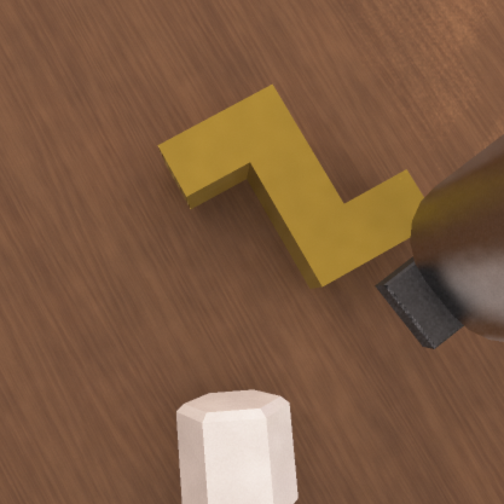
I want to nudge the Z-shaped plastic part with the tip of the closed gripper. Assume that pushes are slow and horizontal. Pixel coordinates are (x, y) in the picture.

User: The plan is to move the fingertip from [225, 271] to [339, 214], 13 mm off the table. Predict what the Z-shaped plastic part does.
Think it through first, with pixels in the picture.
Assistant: In the picture, it goes mostly right.
The center of mass is at [292, 190].
The push's line passes below the center of mass.
Pushing right, below the center of mass, turns it counterclockwise.
Answer: It slides, and turns counterclockwise by about 30° (seen from above).
